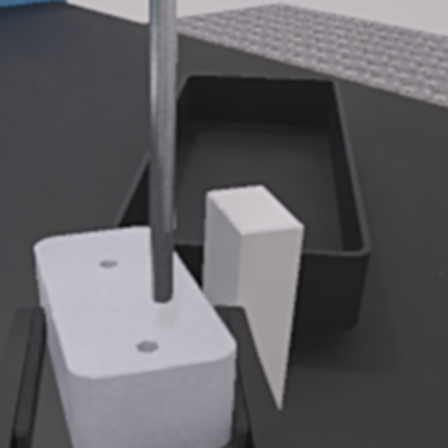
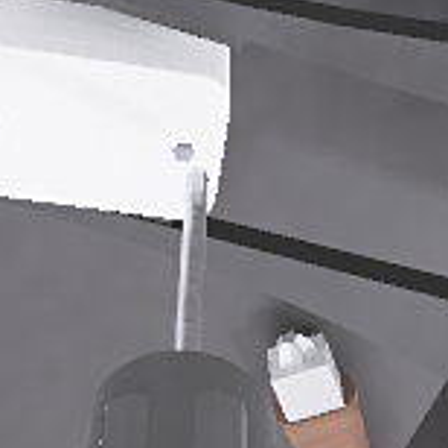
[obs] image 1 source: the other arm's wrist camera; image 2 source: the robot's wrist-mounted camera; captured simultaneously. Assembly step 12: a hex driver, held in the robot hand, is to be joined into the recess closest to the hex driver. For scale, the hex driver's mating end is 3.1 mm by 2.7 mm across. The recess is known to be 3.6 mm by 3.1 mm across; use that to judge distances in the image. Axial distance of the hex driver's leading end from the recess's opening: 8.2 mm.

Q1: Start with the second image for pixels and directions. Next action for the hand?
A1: Twist the hex driver 4 deg clockwise, as seen from its tail end. Shift the hex driver 0.0021 m left and 0.0015 m farther from the camera. Then push it straight in.
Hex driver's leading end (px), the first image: (161, 299)
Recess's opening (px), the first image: (147, 346)
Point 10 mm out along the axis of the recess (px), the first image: (145, 282)
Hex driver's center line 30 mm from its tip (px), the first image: (162, 60)
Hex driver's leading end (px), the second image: (197, 175)
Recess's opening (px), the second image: (183, 152)
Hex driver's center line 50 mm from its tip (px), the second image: (183, 410)
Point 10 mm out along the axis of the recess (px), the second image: (182, 191)
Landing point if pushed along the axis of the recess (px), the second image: (198, 144)
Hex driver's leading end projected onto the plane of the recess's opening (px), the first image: (162, 352)
